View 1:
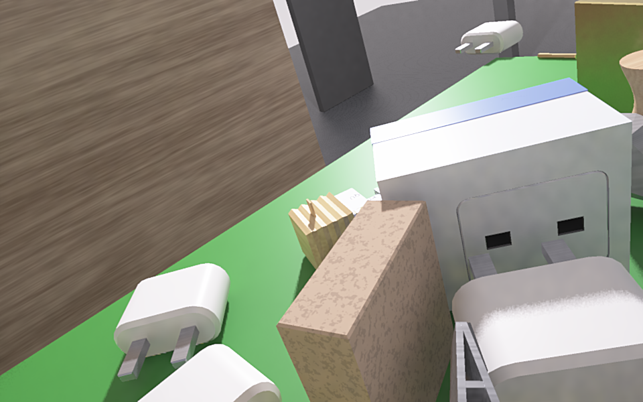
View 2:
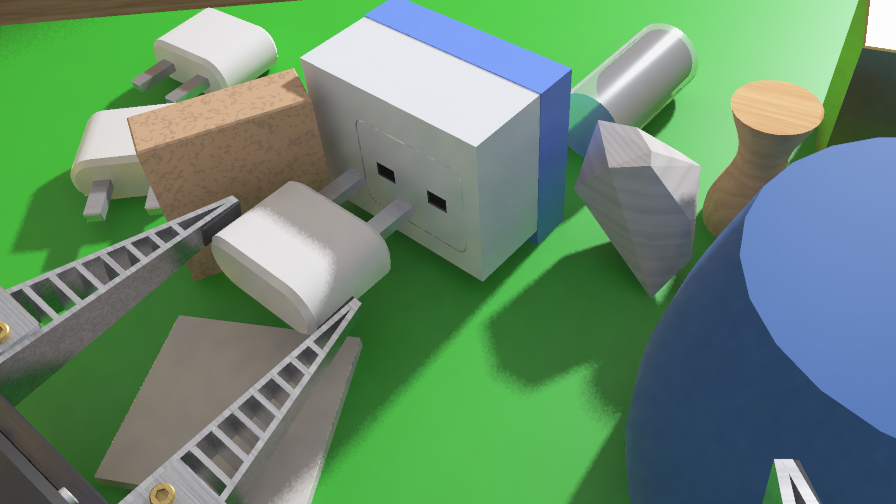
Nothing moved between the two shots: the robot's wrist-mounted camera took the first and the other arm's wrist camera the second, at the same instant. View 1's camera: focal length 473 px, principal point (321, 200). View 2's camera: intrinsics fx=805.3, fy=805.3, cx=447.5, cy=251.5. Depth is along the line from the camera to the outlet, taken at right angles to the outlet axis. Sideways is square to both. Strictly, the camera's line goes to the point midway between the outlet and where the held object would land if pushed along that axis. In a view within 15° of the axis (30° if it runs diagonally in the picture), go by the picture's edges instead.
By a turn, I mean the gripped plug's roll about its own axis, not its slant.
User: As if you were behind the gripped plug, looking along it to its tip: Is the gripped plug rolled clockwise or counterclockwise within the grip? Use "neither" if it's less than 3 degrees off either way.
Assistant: Counterclockwise
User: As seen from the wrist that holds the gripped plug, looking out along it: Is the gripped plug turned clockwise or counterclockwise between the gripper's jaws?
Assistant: Counterclockwise
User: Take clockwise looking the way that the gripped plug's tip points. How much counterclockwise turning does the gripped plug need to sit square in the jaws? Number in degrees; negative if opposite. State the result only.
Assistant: -17
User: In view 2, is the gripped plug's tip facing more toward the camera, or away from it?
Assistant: Away
